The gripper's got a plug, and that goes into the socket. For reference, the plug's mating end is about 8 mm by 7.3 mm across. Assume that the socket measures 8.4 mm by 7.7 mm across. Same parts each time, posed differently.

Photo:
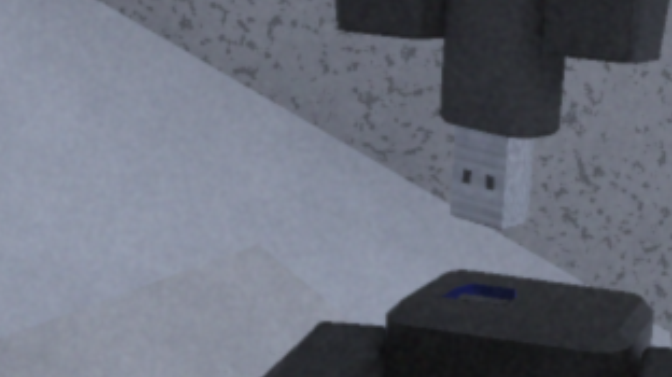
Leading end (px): (493, 218)

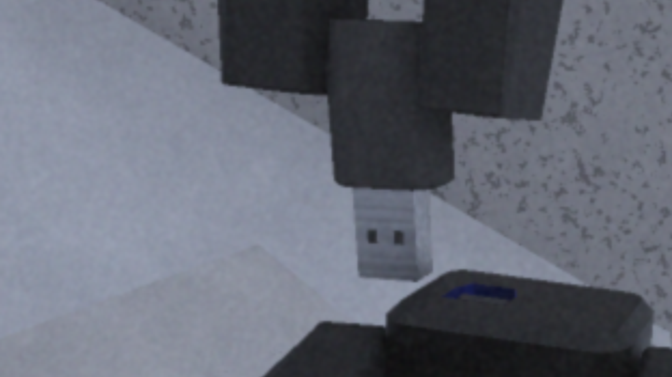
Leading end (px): (400, 273)

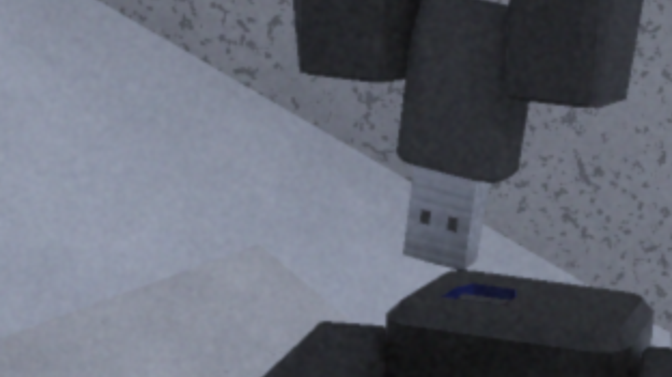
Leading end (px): (444, 256)

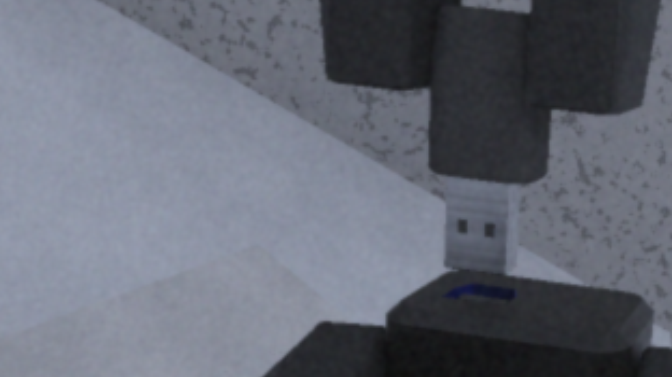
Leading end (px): (484, 265)
